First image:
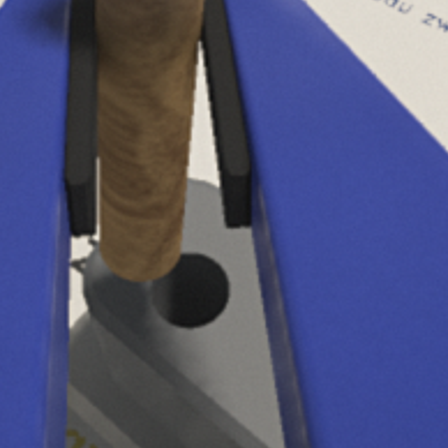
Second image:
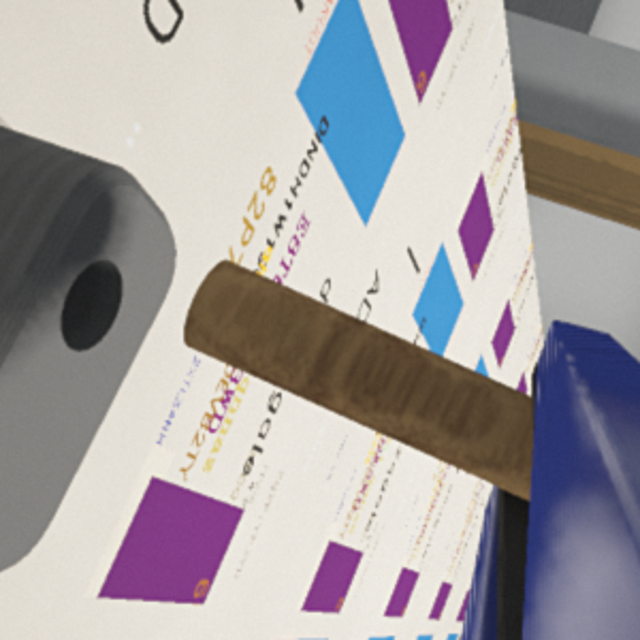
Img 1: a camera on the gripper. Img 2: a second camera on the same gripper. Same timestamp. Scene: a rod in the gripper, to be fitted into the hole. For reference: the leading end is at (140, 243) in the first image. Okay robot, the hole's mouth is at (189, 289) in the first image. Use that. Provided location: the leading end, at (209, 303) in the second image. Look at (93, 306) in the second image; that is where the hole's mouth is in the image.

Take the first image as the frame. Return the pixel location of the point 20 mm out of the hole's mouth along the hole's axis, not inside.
(177, 214)

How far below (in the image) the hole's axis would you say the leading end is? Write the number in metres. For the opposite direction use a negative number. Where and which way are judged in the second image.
-0.0043

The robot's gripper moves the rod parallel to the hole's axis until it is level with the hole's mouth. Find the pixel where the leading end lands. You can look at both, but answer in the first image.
(151, 291)

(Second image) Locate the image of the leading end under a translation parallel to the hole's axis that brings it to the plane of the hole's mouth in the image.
(95, 263)

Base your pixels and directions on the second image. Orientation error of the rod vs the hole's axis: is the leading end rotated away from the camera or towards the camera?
Towards

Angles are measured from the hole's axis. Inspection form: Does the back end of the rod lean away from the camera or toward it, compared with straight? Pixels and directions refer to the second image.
The back end leans 7.1° away from the camera.

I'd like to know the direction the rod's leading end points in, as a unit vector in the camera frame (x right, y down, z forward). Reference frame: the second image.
[-0.91, -0.41, 0.01]

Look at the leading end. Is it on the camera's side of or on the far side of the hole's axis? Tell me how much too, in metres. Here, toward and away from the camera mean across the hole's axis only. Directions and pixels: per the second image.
0.0025 m to the camera's side

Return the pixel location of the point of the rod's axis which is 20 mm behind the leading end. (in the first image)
(144, 144)

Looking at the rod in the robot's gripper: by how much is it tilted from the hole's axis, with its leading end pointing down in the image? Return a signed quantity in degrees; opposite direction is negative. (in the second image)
-4.4

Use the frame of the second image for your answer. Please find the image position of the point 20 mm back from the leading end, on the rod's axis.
(386, 383)

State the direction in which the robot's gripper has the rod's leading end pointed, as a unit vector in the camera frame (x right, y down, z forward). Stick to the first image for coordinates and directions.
[-0.01, 0.71, 0.71]

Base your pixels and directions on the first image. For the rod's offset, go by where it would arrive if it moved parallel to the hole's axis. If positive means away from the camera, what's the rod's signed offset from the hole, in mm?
+0.8 mm

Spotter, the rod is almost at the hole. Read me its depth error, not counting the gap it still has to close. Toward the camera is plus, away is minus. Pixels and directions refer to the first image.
-0.8 mm
